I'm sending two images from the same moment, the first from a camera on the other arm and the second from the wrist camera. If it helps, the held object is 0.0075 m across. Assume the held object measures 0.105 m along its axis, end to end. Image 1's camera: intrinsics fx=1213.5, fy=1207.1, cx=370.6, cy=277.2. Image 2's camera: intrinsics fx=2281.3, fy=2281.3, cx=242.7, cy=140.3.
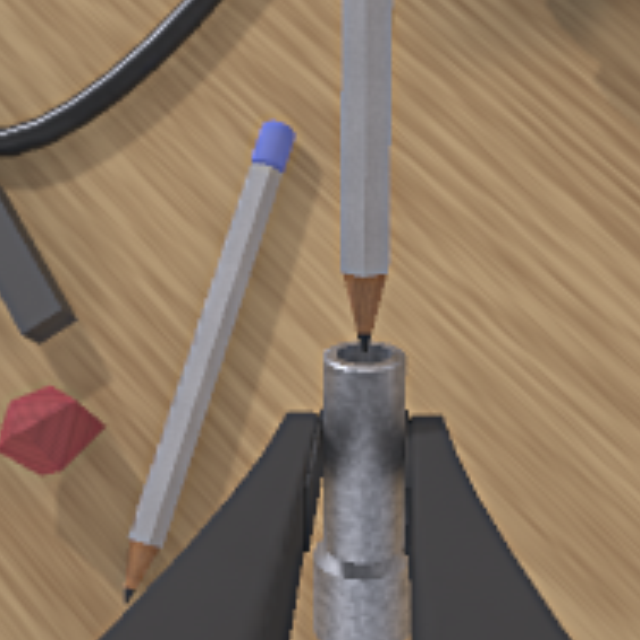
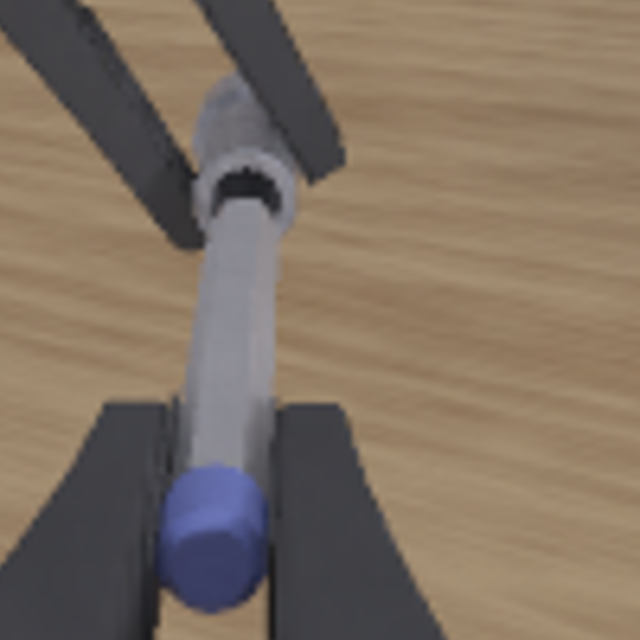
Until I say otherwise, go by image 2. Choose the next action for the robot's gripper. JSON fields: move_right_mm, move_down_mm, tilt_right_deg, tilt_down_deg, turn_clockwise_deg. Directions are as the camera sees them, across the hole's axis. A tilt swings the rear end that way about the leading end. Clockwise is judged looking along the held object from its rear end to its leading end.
{"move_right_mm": 0.0, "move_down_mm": 0.0, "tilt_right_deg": 0, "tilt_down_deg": 0, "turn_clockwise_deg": 0}
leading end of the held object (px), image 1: [364, 351]
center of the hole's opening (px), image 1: [364, 353]
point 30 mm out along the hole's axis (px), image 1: [366, 144]
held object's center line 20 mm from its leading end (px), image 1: [365, 214]
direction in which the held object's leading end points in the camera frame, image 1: [-0.01, 0.96, 0.30]
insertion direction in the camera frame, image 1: [-0.01, 0.96, 0.30]
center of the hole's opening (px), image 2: [246, 202]
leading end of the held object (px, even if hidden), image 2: [245, 202]
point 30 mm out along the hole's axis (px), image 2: [239, 272]
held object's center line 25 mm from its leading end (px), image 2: [240, 260]
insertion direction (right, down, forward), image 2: [0.02, -0.21, 0.98]
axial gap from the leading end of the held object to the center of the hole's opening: 0 mm
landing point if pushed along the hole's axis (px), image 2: [246, 202]
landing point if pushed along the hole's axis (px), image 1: [364, 353]
